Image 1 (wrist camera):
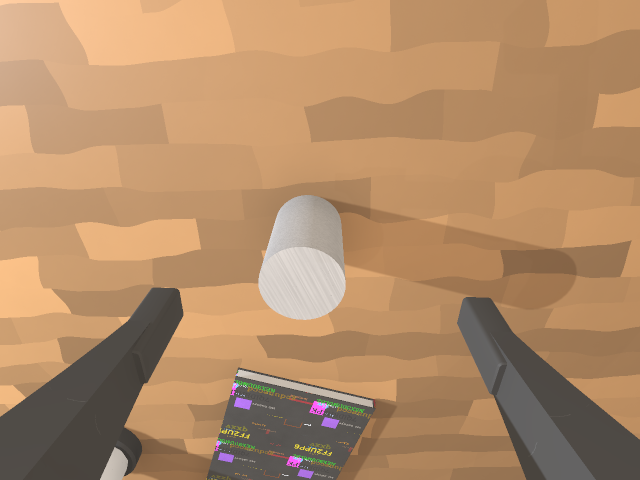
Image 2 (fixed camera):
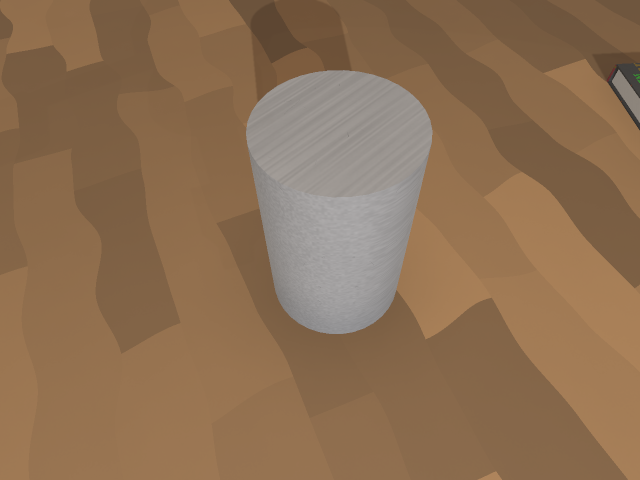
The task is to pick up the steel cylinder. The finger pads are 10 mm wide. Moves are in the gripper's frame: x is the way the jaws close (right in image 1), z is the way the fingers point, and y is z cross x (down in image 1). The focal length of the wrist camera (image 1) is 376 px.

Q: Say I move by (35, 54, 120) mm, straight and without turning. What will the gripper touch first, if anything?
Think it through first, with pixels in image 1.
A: Path of the gripper's tip: (320, 306) to (370, 265)
Height above the table: 187 mm to 67 mm
After 108 mm, a finger hits the steel cylinder at (270, 259).
Answer: The steel cylinder
